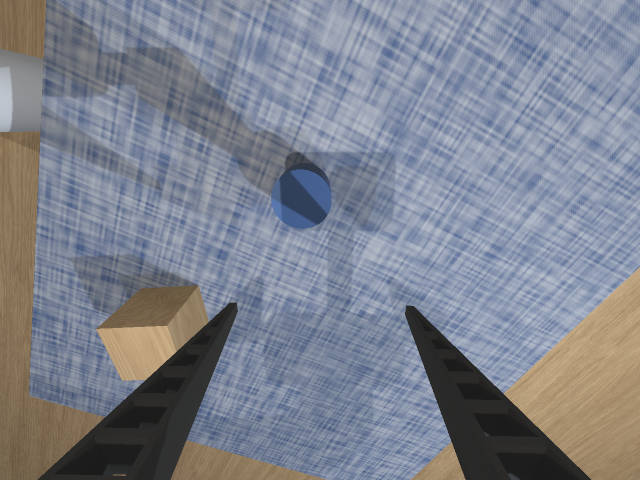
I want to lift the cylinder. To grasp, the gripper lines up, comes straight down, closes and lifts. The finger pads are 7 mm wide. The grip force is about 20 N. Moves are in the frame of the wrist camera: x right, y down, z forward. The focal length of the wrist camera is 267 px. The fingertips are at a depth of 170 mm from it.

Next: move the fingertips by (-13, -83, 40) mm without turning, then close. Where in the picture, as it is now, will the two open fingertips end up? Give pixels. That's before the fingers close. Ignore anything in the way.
(236, 188) and (372, 190)

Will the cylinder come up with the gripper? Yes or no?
Yes

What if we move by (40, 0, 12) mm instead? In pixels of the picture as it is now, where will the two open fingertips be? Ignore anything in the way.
(301, 302) and (458, 305)

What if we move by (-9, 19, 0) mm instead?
(223, 336) and (391, 339)
